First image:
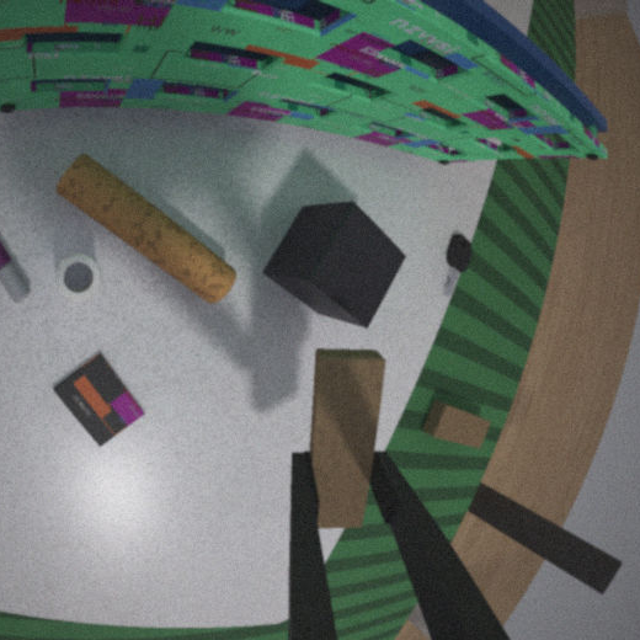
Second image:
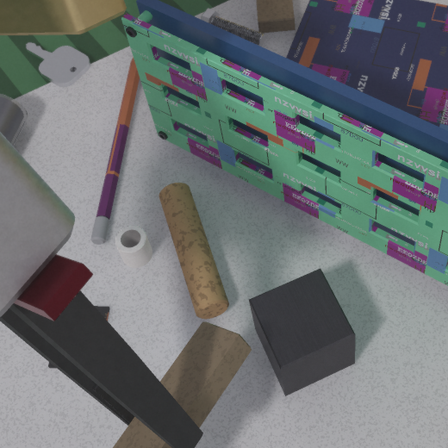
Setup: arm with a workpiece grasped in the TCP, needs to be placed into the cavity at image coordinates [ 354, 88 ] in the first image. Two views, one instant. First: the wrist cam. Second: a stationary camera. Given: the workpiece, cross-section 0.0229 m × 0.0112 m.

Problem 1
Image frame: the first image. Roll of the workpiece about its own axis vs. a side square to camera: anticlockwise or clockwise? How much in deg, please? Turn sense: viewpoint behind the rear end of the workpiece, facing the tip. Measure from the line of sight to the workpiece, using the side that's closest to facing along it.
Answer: clockwise, 12°
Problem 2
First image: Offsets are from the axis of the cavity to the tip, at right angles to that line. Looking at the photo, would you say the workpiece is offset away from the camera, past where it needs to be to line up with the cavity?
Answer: Yes
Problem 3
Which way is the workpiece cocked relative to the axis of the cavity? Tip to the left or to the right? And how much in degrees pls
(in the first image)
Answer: 0°
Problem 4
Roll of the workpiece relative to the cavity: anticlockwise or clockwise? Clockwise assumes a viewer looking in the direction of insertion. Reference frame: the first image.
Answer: anticlockwise
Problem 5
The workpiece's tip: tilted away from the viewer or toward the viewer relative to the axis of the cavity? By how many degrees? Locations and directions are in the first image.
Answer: toward, 1°
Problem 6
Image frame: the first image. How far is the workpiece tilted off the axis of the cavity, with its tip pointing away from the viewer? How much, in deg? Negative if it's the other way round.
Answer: -1
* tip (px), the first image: (350, 352)
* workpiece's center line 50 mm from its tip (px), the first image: (338, 476)
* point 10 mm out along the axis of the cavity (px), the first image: (354, 117)
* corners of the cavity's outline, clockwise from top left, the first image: (311, 85), (335, 73), (395, 94), (370, 101)
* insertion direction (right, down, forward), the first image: [0.02, -0.95, -0.30]
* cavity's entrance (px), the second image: (318, 168)
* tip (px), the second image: (227, 334)
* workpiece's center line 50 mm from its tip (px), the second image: (156, 437)
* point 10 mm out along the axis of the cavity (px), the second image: (307, 183)
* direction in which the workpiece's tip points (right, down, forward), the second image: [0.52, -0.71, 0.47]
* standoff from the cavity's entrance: 87 mm
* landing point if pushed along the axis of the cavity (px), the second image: (332, 184)
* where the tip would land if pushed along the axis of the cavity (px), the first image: (358, 100)
